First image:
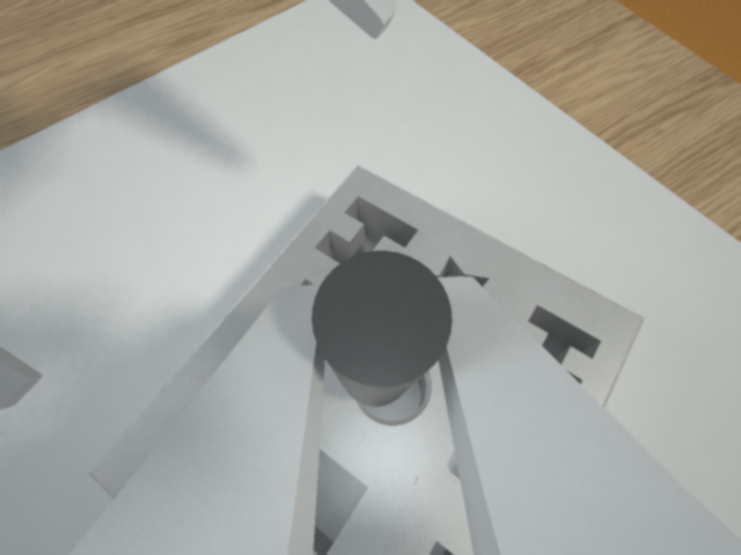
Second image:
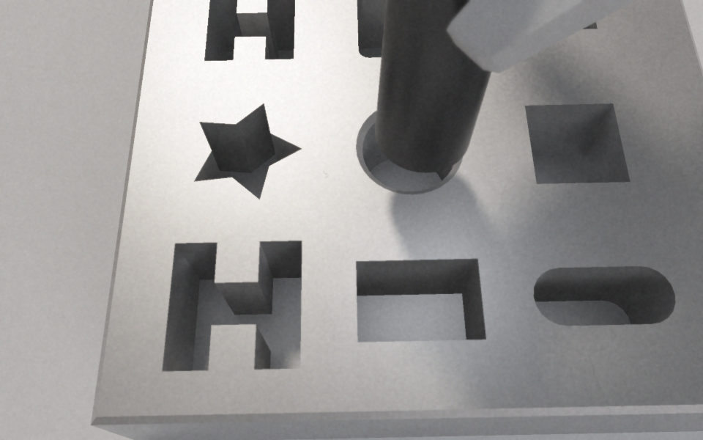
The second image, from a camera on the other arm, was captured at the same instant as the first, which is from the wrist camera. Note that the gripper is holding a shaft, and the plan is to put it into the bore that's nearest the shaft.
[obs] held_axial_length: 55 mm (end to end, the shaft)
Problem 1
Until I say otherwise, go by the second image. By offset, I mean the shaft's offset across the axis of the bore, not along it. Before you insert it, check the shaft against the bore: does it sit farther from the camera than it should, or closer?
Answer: Closer

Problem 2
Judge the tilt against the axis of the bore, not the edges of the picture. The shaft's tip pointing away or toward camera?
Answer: toward

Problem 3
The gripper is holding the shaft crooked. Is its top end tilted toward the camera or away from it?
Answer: away

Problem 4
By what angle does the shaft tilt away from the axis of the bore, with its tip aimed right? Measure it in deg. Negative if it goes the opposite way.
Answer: -1

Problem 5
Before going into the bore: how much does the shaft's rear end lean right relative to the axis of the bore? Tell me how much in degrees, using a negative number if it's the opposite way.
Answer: +1
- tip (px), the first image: [375, 370]
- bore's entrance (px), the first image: [392, 383]
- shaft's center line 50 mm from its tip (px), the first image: [380, 323]
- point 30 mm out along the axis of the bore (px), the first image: [393, 359]
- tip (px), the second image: [422, 132]
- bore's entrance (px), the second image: [409, 146]
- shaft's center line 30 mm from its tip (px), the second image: [446, 10]
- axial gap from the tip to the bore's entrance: 12 mm
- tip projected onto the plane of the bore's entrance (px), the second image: [417, 164]
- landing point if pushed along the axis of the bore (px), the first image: [376, 378]
